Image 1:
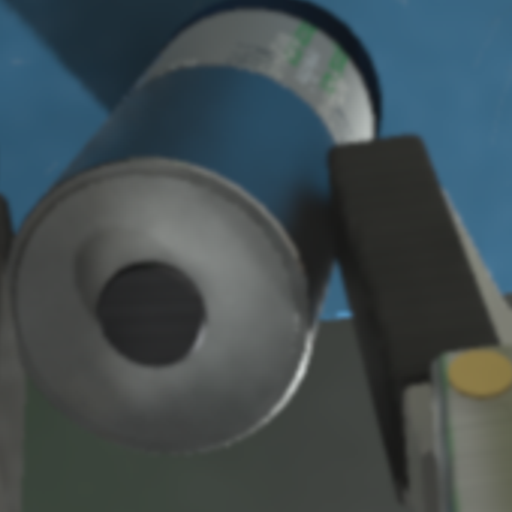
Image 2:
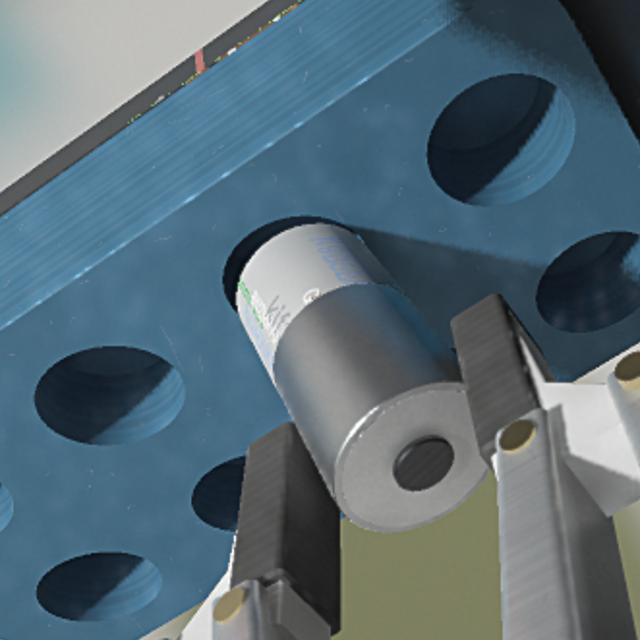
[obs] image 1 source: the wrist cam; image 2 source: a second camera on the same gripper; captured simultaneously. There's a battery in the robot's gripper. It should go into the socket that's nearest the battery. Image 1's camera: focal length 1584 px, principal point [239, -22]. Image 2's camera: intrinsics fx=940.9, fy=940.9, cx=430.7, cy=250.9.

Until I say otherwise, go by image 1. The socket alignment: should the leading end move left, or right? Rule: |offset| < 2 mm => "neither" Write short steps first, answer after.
Leading end at [256, 121], socket at [263, 110]
Gap along the axis ≈ 4.4 mm
Pushed straight in, it lands at [253, 112]
Its miss has a component of 10.6 px left
Scale that way ≈ 8.72 px/mm
Offset = 10.6 / 8.72 = 1.2 mm
Final answer: neither
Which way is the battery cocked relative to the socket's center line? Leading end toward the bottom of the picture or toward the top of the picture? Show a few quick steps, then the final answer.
Leading end at [256, 121]
50 mm back along its center line: [153, 311]
If it were straight, that would be at [300, 275]
The difference has a component of 39.2 px toward the bottom of the picture
At about 11.81 px/mm, that's 39.2 / 11.81 = 3.3 mm
Its tail end leans asin(3.3 / 50) = 4° that way, so its leading end points toward the top of the picture
Final answer: Up
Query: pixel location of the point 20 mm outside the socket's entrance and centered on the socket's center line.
[278, 157]
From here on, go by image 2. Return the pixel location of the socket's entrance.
[298, 275]
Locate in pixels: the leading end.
[307, 287]
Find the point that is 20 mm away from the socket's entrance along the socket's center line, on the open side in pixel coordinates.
[315, 351]
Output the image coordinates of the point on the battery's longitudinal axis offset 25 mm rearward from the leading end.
[357, 362]
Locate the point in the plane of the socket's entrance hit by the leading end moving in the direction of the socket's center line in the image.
[303, 272]
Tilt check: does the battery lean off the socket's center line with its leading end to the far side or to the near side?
Far side
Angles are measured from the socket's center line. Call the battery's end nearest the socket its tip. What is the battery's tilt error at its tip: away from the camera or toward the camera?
The tip is off by 8° away from the camera.
